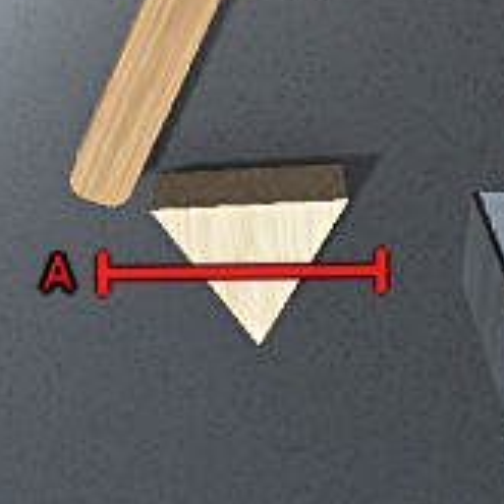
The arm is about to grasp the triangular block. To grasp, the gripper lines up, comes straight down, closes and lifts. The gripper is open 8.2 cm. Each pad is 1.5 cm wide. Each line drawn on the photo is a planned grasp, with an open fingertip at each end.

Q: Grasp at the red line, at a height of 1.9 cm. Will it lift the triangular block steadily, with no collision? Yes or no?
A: No
